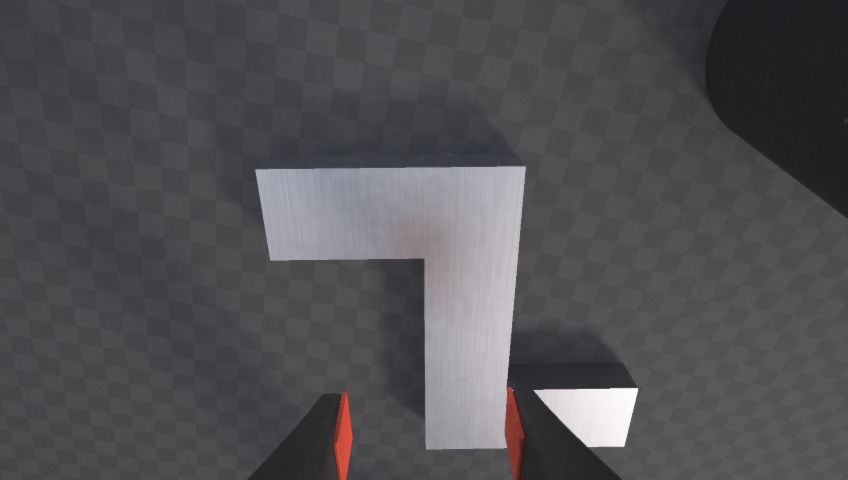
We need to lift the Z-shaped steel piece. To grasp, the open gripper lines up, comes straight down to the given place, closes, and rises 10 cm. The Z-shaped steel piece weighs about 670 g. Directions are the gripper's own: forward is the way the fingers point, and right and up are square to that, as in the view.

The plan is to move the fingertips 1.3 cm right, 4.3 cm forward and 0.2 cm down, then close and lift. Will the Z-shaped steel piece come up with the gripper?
Yes.
